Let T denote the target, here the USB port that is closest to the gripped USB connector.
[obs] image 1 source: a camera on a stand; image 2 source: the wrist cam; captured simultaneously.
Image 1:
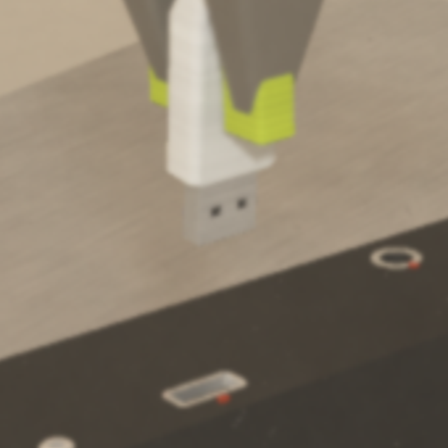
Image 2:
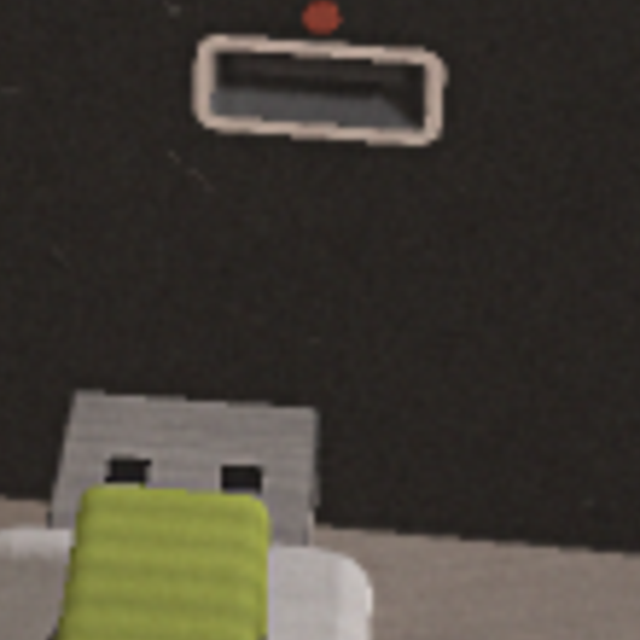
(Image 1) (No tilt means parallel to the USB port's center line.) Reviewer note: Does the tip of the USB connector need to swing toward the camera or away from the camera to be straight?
The tip needs to swing 5.5° toward the camera.
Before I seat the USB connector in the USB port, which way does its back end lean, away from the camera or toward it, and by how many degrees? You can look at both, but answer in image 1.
Toward the camera, by 5.5 degrees.
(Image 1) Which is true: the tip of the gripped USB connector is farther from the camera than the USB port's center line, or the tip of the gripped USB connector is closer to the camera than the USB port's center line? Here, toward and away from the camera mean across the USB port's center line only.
farther
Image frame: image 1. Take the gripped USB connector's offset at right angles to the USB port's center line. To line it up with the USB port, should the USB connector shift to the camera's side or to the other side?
the camera's side
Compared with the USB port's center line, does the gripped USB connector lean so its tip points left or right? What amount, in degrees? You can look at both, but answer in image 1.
3.2 degrees left
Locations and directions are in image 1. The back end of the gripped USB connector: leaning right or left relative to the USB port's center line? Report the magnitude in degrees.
3.2 degrees right
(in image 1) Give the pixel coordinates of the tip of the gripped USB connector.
(219, 233)
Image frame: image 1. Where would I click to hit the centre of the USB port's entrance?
(204, 389)
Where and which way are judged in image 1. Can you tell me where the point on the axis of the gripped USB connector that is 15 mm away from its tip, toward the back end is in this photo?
(222, 151)
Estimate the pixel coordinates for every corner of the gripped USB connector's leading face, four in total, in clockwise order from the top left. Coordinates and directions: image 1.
(182, 237), (239, 219), (256, 229), (198, 247)
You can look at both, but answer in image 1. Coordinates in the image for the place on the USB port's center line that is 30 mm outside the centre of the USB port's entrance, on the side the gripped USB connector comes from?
(198, 225)
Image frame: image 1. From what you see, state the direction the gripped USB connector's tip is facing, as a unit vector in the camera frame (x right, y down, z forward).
[-0.08, 0.87, 0.49]
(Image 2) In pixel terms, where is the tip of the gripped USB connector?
(194, 436)
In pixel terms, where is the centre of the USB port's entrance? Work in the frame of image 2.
(318, 90)
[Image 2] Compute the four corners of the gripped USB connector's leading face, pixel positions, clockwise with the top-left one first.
(71, 388), (320, 406), (317, 484), (71, 466)
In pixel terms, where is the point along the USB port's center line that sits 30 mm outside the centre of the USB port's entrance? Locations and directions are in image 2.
(281, 480)
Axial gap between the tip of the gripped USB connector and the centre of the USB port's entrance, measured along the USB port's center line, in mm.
27 mm
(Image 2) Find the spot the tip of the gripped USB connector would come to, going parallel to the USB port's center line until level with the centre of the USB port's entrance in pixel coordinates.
(242, 88)
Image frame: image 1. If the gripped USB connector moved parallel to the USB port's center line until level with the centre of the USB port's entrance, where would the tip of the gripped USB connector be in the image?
(224, 381)
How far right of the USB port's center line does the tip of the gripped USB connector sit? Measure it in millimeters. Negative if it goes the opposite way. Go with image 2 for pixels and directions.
-4
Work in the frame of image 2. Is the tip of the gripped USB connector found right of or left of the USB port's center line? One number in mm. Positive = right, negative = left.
-4
